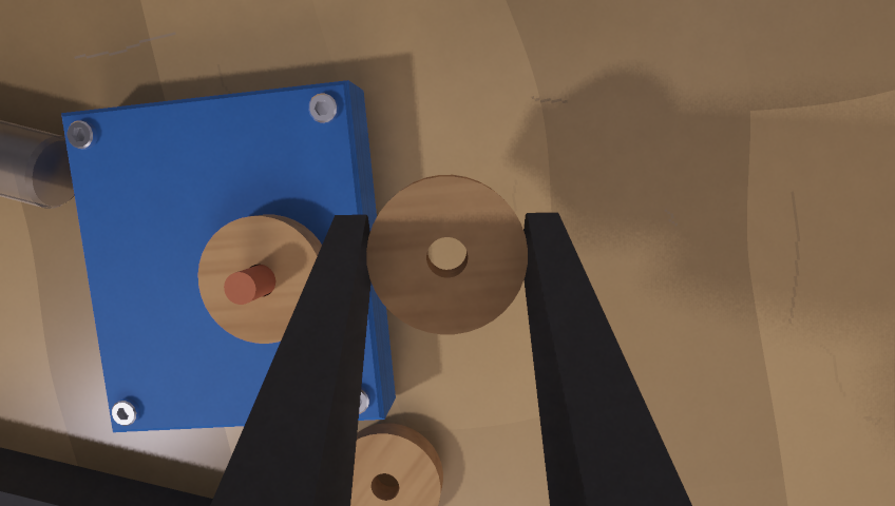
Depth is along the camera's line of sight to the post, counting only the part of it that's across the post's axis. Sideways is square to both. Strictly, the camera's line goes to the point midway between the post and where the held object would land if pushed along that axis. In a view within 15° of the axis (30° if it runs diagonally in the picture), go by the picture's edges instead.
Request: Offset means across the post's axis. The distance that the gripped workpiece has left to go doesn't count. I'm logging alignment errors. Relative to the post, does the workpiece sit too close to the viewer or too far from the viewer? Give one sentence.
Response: It sits too close to the viewer.
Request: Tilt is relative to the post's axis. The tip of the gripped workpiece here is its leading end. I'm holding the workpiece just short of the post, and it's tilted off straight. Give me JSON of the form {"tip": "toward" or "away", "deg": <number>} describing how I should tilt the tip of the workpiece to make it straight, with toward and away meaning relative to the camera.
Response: {"tip": "toward", "deg": 3}
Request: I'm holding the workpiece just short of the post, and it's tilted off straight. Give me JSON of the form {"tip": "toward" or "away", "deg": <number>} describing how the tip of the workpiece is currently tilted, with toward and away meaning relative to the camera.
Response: {"tip": "away", "deg": 3}
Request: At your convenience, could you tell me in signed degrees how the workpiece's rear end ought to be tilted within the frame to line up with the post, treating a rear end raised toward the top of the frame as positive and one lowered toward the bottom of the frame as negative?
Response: +6°
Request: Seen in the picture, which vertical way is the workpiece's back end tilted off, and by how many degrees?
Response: Down, 6°
